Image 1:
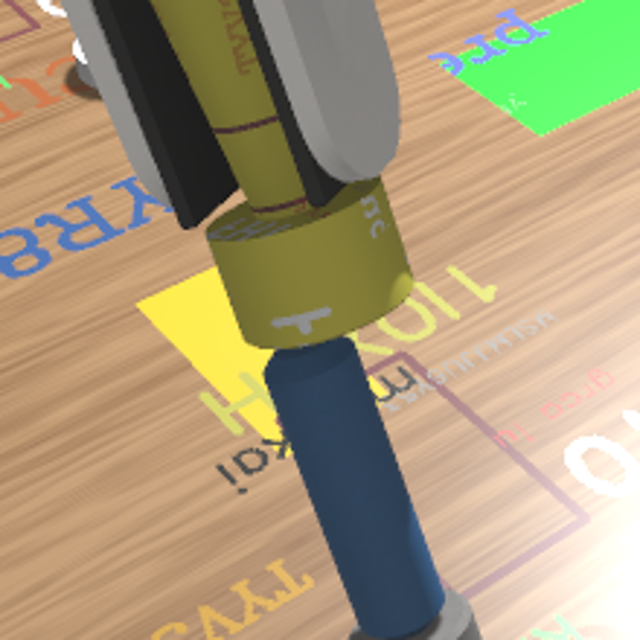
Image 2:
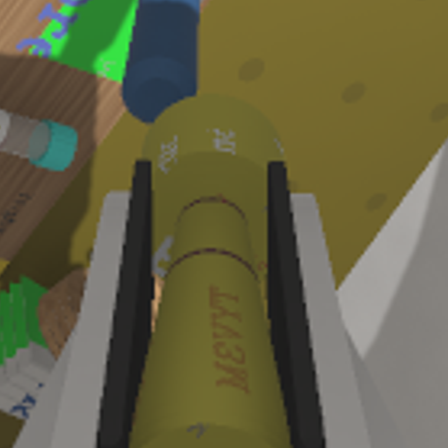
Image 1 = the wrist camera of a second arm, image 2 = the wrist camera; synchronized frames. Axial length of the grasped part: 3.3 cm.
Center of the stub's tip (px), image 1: (303, 343)
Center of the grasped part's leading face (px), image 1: (329, 310)
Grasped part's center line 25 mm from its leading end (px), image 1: (230, 23)
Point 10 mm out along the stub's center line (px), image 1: (265, 241)
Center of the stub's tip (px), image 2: (158, 100)
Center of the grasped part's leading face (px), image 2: (212, 158)
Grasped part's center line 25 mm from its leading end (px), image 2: (210, 378)
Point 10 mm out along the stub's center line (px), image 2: (151, 162)
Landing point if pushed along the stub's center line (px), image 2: (212, 131)
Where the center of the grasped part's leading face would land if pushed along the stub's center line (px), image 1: (346, 356)

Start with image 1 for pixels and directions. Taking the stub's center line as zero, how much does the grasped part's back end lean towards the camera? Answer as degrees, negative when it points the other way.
-3

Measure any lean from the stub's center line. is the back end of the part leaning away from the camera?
yes

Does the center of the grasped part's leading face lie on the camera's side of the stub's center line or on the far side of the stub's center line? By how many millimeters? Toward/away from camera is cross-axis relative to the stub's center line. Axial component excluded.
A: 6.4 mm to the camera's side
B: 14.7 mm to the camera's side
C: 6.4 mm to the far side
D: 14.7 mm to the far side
A
